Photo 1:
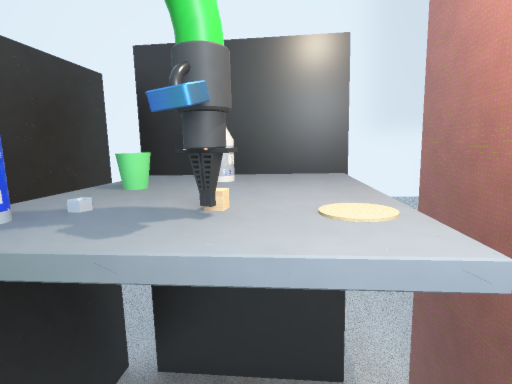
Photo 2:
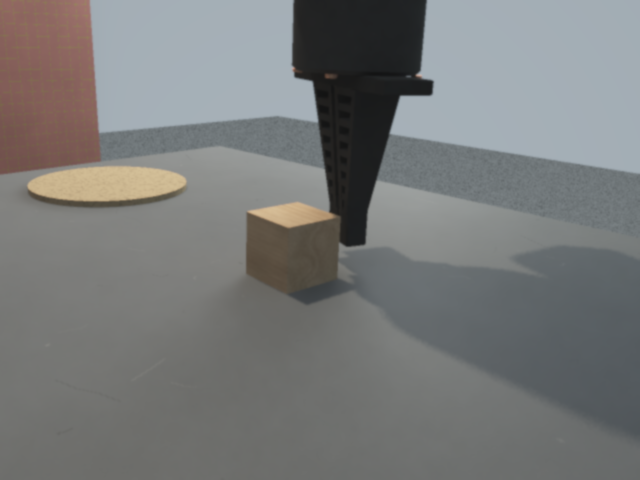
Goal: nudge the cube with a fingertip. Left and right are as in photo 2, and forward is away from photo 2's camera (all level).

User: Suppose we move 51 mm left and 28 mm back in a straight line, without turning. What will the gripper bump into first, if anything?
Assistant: The cube
